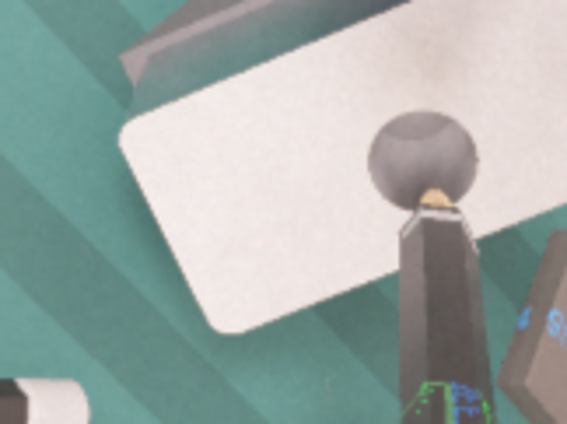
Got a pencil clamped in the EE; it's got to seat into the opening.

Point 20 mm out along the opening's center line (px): (434, 228)
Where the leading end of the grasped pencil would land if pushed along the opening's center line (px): (426, 145)
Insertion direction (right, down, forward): [0.08, -0.21, 0.97]
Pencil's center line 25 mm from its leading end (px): (440, 285)
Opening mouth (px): (422, 162)
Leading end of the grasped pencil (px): (433, 189)
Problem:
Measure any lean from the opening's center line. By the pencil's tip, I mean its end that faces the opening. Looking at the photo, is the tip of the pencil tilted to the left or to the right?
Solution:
To the right.
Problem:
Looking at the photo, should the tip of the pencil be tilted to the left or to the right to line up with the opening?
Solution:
To the left.
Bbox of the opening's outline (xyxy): [367, 110, 478, 213]
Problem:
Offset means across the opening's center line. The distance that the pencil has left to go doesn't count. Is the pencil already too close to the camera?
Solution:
Yes
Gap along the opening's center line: 14 mm
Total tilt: 3 deg
